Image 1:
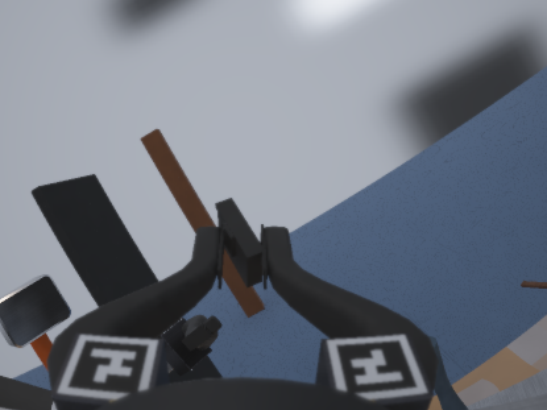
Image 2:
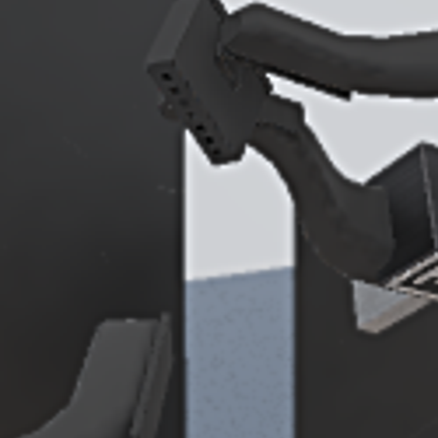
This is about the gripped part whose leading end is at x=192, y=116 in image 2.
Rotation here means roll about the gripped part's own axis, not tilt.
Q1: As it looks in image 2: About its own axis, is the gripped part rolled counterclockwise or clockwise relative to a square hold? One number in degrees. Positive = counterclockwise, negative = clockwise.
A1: -26
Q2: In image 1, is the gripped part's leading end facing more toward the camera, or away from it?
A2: Away
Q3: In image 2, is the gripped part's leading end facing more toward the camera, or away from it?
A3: Toward
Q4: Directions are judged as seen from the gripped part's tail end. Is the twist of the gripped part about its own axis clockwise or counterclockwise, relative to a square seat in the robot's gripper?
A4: Counterclockwise
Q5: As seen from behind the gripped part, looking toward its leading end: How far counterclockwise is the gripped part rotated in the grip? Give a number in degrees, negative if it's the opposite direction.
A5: 26
